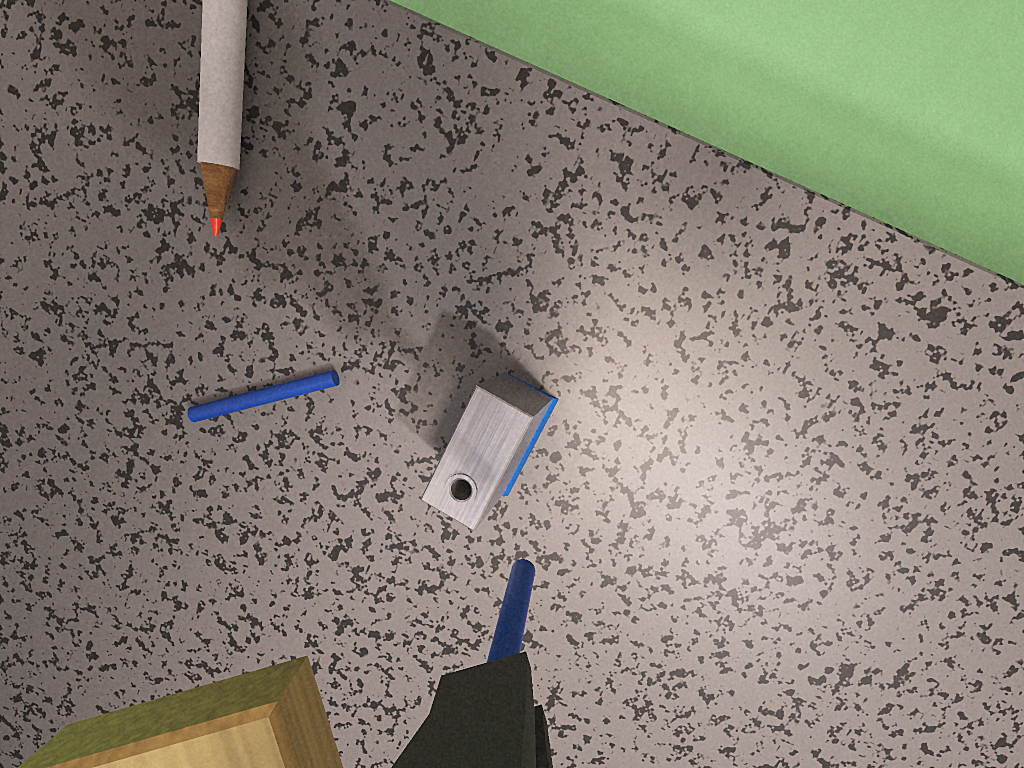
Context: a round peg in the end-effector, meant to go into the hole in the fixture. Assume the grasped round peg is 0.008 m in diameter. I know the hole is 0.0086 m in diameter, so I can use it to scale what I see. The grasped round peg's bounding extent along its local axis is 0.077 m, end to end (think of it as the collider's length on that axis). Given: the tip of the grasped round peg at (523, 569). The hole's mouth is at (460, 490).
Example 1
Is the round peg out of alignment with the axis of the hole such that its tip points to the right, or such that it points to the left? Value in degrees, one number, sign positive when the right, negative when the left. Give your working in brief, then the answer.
Tip at (523, 569)
30 mm back along its center line: (510, 625)
If it were straight, that would be at (502, 614)
The difference has a component of 8.6 px to the right
At about 3.44 px/mm, that's 8.6 / 3.44 = 2.5 mm
Its back end leans asin(2.5 / 30) = 5° that way, so its tip points to the left
Answer: -5

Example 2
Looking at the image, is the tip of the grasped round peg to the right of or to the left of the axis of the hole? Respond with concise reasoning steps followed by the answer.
Tip at (523, 569), hole at (460, 490)
Gap along the axis ≈ 34.2 mm
Pushed straight in, it lands at (541, 532)
Its miss has a component of 80.7 px to the right
Scale that way ≈ 2.47 px/mm
Offset = 80.7 / 2.47 = 32.7 mm
Answer: Right

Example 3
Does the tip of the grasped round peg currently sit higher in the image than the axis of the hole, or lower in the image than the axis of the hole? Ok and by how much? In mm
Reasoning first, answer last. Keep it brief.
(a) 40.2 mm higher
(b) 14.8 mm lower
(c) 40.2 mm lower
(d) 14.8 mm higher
Tip at (523, 569), hole at (460, 490)
Gap along the axis ≈ 34.2 mm
Pushed straight in, it lands at (541, 532)
Its miss has a component of 36.2 px toward the bottom of the picture
Scale that way ≈ 2.45 px/mm
Offset = 36.2 / 2.45 = 14.8 mm
Answer: b

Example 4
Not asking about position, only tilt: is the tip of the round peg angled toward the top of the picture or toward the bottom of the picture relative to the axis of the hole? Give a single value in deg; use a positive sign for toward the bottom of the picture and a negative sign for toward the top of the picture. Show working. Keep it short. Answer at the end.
Tip at (523, 569)
30 mm back along its center line: (510, 625)
If it were straight, that would be at (502, 614)
The difference has a component of 9.9 px toward the bottom of the picture
At about 3.31 px/mm, that's 9.9 / 3.31 = 3.0 mm
Its back end leans asin(3.0 / 30) = 6° that way, so its tip points toward the top of the picture
Answer: -6
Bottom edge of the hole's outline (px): (460, 500)
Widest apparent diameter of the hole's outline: 22 px
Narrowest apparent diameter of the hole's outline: 20 px
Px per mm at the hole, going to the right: 2.4
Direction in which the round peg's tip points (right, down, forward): [0.14, -0.22, 0.97]
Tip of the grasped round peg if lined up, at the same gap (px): (430, 519)
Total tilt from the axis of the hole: 7°
